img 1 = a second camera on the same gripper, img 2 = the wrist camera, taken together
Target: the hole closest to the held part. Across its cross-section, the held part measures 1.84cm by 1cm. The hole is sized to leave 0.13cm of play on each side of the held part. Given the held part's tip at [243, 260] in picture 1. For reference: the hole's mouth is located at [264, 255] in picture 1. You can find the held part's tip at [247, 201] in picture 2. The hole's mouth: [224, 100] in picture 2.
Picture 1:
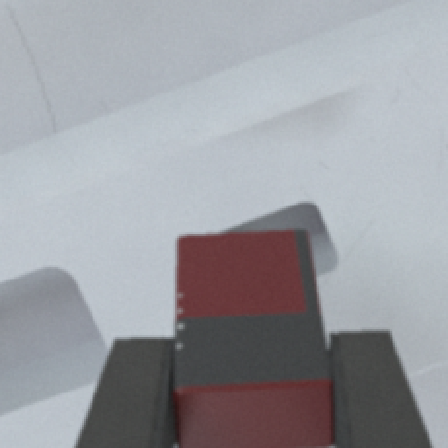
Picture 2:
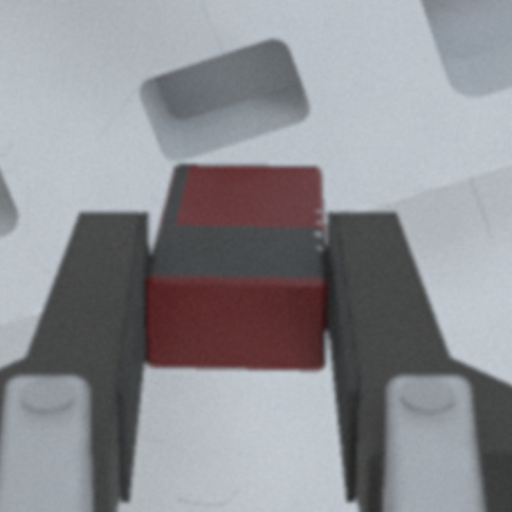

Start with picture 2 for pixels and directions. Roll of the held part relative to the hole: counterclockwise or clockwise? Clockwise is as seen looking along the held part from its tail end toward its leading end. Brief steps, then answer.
Across its leading end, its midline runs from [177, 200] to [317, 202]
Matched to the hole, that would run from [181, 222] to [313, 180]
So it's rolled about 19° clockwise
Answer: Clockwise
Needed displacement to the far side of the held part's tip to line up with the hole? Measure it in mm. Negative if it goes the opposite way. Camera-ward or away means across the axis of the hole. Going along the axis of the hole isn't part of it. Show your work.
Picture 2: leading end at [247, 201], hole at [224, 100]
Picture 1: leading end at [243, 260], hole at [264, 255]
Let g be the gap along the axis, d the offset away from picture 2's camera, and s the offset to the right in picture 2
s ≈ 3.3 mm
In picture 2 it looks 12.3 mm out along the axis: 0.37 g + 0.93 d - 0.02 s = 12.3
In picture 1 it looks 0.6 mm out along the axis: 0.43 g - 0.9 d - 0.03 s = 0.6
Solving: g = 16.1 mm, d = 6.9 mm
Answer: -6.9
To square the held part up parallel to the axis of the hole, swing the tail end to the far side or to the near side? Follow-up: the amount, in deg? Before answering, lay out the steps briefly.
Leading end at [247, 201]
30 mm back along its center line: [237, 302]
If it were straight, that would be at [246, 326]
The difference has a component of 23.2 px to the near side
At about 8.62 px/mm, that's 23.2 / 8.62 = 2.7 mm
Its tail end leans asin(2.7 / 30) = 5° that way, so its leading end points to the far side
Answer: Far side, 5 deg
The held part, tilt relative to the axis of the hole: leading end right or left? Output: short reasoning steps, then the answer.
Leading end at [247, 201]
30 mm back along its center line: [237, 302]
If it were straight, that would be at [246, 326]
The difference has a component of 9.9 px left
At about 9.64 px/mm, that's 9.9 / 9.64 = 1.0 mm
Its tail end leans asin(1.0 / 30) = 2° that way, so its leading end points right
Answer: Right
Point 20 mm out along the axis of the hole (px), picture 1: [267, 318]
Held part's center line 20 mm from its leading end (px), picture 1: [249, 342]
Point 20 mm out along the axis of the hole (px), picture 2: [221, 162]
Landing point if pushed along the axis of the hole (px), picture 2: [248, 149]
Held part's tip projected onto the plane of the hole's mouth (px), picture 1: [243, 214]
